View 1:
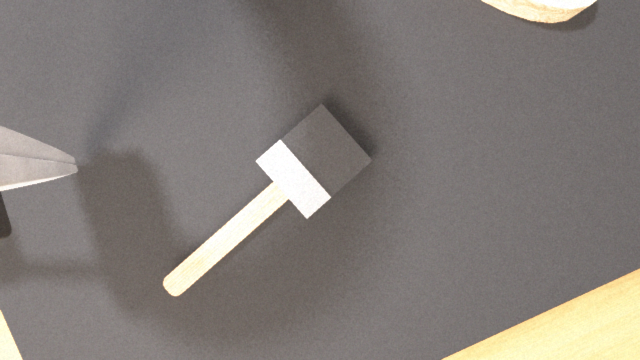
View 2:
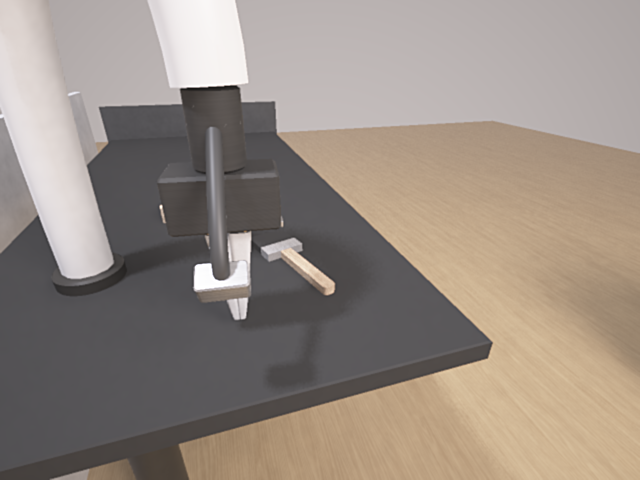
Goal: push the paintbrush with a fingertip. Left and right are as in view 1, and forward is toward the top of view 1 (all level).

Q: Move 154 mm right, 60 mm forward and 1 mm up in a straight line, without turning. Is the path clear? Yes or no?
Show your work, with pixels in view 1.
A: Path of the gripper's tip: [70, 166] to [261, 91]
Height above the table: 14 mm to 15 mm
Nothing is in the way.
Answer: Yes
